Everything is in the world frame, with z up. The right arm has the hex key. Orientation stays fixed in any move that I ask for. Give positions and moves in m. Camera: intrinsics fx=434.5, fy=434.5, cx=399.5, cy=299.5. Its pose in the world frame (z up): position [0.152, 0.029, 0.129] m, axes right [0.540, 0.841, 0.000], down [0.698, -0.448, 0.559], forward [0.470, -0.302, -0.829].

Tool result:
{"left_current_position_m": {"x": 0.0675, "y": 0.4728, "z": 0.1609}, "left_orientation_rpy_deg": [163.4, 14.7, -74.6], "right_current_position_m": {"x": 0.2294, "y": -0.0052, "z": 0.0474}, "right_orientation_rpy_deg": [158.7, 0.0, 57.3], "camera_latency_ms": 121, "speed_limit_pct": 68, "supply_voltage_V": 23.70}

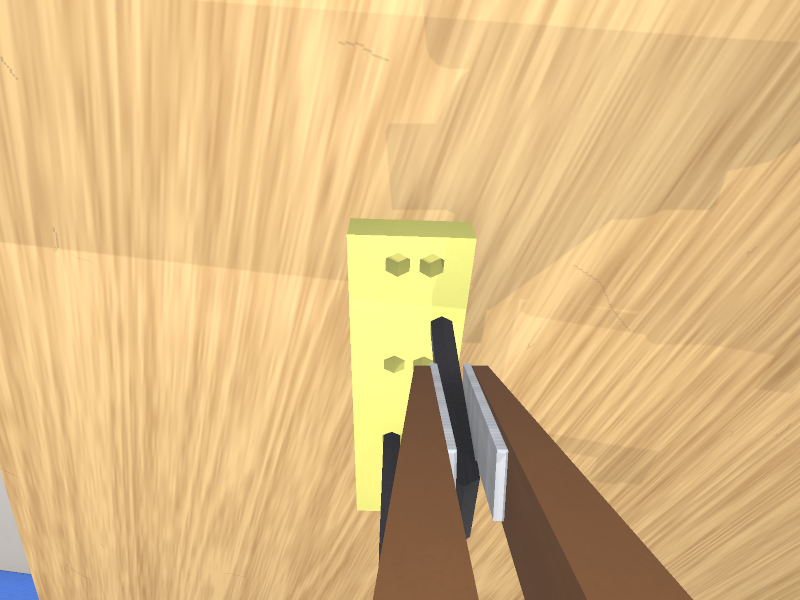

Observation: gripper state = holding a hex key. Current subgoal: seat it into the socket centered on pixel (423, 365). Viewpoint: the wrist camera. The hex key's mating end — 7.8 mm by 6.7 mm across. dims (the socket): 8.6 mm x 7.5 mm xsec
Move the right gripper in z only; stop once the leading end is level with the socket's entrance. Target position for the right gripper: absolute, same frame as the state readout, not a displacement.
{"x": 0.2294, "y": -0.0052, "z": 0.0400}
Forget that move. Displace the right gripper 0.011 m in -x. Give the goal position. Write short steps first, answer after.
Now at {"x": 0.2294, "y": -0.0052, "z": 0.0474}
Move by {"x": -0.0110, "y": 0.0000, "z": 0.0000}
x: 0.2294 - 0.0110 = 0.2184
y: -0.0052 + 0.0000 = -0.0052
z: 0.0474 + 0.0000 = 0.0474
Answer: {"x": 0.2184, "y": -0.0052, "z": 0.0474}
